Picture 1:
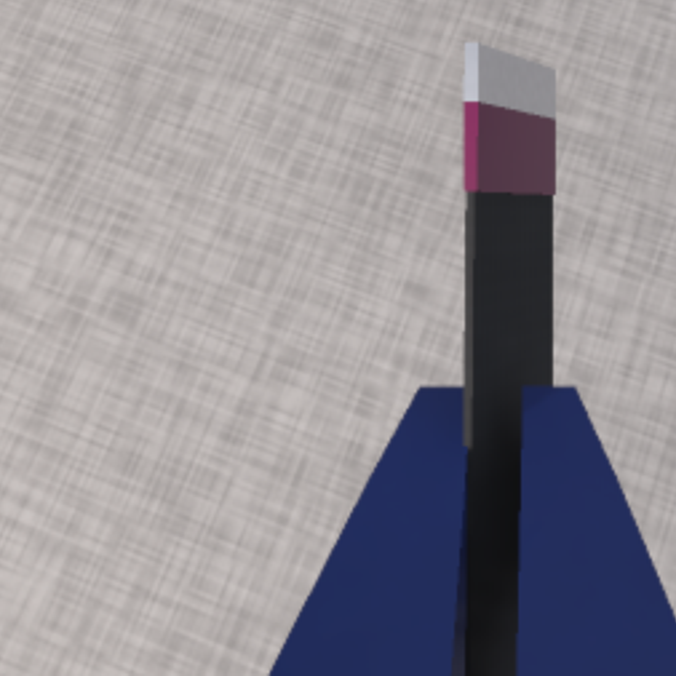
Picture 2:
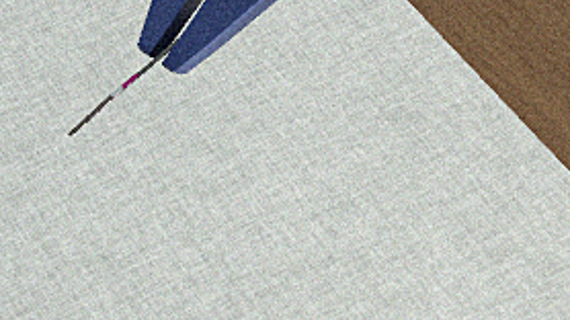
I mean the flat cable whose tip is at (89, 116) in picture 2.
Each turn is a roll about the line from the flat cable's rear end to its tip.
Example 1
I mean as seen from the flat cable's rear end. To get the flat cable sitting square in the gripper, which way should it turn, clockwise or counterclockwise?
Clockwise
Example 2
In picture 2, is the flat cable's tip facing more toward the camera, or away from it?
Toward
